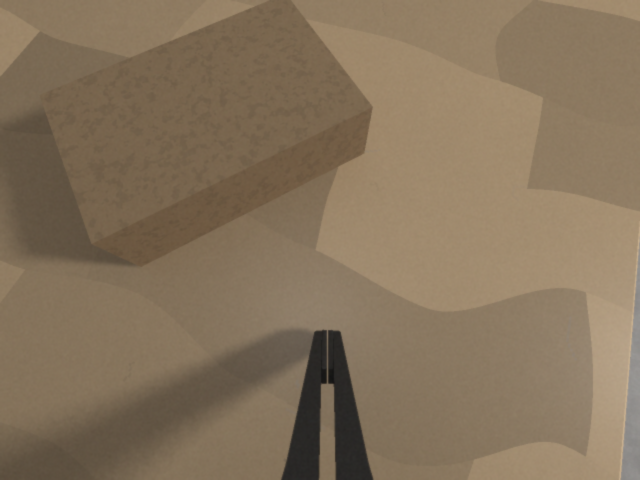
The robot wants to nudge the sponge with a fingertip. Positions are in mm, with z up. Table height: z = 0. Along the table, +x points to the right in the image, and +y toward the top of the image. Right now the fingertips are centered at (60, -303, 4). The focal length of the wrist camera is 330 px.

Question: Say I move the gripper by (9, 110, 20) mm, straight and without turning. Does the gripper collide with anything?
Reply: Yes.

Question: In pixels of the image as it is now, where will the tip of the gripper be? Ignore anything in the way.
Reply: (349, 17)

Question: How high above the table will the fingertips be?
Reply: 24 mm

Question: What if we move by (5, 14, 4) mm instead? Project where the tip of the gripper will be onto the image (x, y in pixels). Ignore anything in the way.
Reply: (344, 290)

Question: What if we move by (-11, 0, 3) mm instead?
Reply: (291, 336)

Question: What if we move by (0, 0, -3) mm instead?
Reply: (327, 337)

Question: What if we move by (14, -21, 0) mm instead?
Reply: (377, 413)

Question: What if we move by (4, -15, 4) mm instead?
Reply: (343, 390)

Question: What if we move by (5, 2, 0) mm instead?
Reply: (343, 331)
